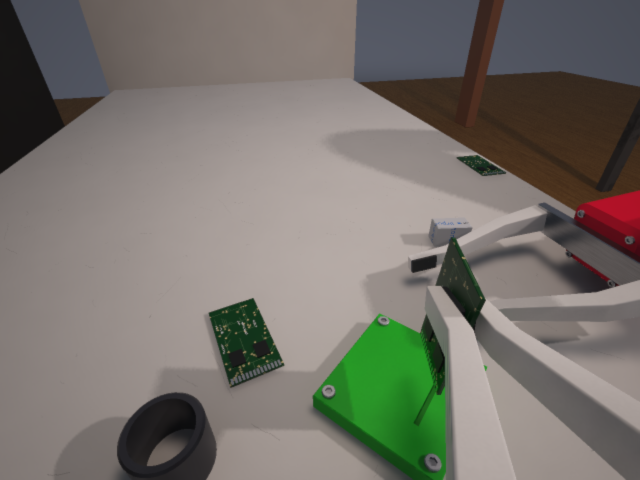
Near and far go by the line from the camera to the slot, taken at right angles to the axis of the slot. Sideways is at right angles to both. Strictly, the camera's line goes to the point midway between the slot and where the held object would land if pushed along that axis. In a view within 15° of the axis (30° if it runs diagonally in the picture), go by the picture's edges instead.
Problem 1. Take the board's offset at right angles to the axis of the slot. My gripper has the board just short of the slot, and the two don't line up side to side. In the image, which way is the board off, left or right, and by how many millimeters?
Left, 4.2 mm
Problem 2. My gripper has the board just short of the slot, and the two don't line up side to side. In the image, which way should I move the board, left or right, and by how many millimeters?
Right, 4.2 mm
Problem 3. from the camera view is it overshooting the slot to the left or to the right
to the left
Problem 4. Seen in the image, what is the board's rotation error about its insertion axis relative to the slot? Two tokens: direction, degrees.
anticlockwise 37
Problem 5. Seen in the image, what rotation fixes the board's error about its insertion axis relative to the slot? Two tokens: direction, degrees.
clockwise 37
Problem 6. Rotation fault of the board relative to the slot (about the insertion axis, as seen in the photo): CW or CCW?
CCW
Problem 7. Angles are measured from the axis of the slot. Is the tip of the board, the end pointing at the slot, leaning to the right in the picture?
No
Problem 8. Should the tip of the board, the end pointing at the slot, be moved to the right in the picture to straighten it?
Yes
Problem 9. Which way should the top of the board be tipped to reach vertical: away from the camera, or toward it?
away
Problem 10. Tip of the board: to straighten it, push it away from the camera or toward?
Toward
